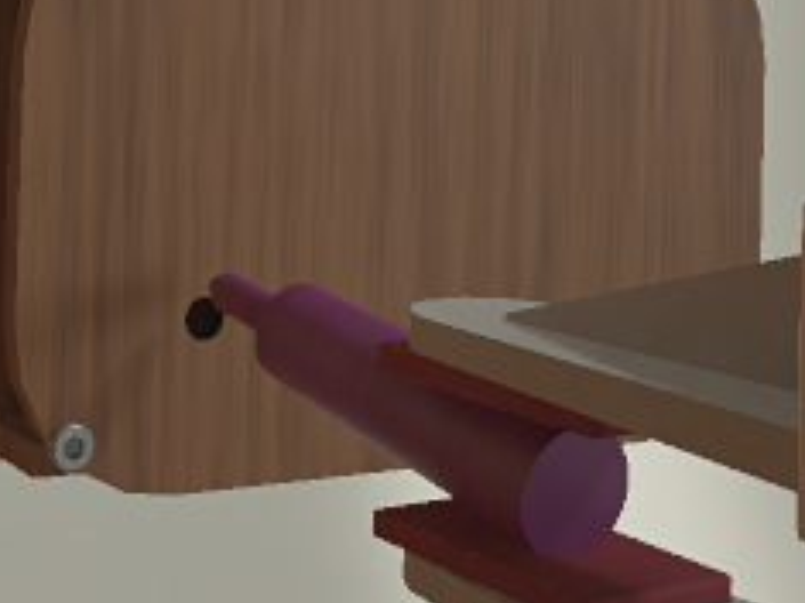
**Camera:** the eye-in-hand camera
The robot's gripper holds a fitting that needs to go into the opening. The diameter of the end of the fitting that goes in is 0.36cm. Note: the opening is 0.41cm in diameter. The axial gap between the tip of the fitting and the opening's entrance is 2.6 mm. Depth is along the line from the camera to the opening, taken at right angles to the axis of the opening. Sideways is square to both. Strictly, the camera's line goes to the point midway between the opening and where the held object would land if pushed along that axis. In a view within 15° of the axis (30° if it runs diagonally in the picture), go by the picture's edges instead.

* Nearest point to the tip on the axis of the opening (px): (219, 324)
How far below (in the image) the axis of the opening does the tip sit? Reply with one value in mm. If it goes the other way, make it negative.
-3.2
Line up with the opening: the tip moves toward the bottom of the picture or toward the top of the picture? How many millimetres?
Down, 3.2 mm
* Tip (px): (217, 285)
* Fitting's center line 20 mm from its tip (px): (346, 360)
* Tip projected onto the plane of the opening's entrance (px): (202, 280)
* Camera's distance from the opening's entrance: 16.9 cm
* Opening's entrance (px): (204, 318)
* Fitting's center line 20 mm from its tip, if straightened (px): (346, 329)
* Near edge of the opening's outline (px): (186, 312)
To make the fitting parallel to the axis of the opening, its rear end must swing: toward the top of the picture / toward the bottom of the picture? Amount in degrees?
Up, 6.6 degrees
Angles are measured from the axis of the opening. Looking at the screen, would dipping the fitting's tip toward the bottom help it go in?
Yes
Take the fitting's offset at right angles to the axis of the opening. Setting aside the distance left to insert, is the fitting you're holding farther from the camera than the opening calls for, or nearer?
Nearer
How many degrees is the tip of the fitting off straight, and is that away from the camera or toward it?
3.2°, toward the camera
